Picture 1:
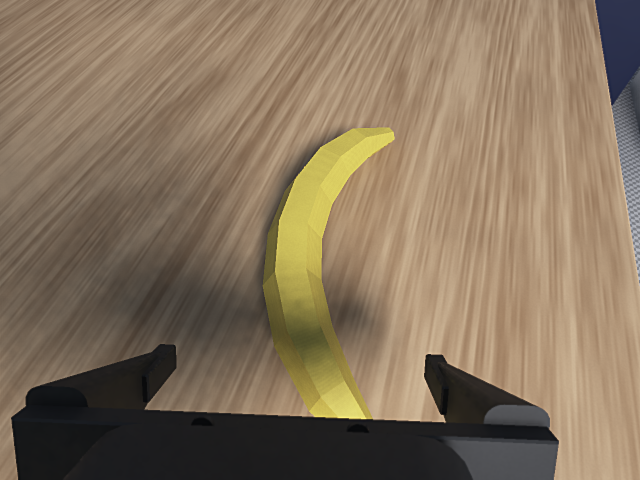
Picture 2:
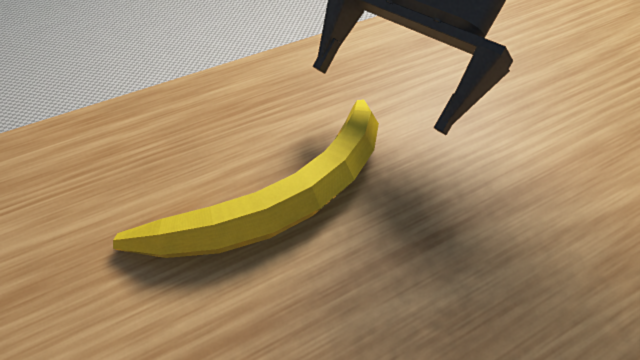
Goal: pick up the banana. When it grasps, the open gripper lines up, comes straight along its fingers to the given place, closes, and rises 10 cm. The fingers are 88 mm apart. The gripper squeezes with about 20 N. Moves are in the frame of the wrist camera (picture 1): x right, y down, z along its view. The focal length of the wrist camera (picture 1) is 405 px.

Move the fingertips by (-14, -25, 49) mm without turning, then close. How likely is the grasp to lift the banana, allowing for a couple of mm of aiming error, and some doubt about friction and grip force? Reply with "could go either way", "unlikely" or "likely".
likely
